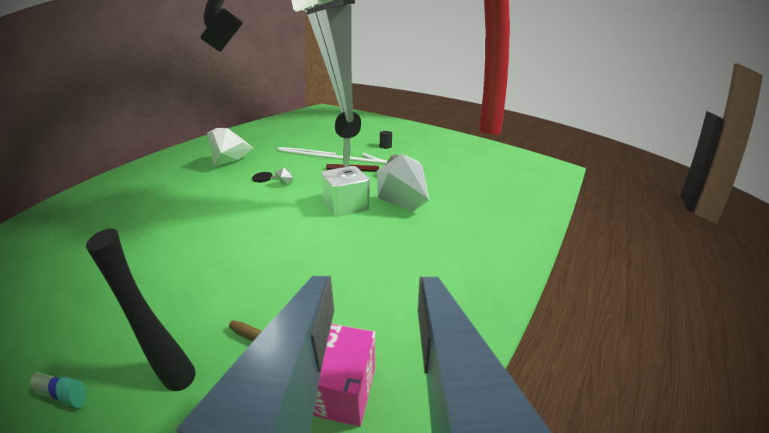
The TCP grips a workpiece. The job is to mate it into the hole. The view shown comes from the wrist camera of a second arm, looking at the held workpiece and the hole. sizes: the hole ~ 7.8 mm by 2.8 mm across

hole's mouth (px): [348, 172]
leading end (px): [346, 166]
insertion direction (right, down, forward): [-0.04, 0.86, 0.50]
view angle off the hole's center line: 67°
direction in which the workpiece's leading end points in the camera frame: [-0.08, 0.88, 0.47]
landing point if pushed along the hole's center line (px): [346, 173]
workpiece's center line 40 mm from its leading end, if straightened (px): [345, 129]

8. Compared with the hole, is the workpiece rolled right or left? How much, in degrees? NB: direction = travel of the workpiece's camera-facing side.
Unclear from this view: probably between 27° left and 38° right. A closer look or another angle would help.

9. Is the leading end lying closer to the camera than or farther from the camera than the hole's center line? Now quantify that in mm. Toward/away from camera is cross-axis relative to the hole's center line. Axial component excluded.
Unclear from this view: probably between 11 mm closer and 1 mm farther. I'd look again from closer, or from another side.

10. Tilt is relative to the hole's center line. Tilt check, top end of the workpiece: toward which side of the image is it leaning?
Right

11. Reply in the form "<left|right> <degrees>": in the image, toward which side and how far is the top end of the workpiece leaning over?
right 3

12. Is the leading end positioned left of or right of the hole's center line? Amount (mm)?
left, 1 mm
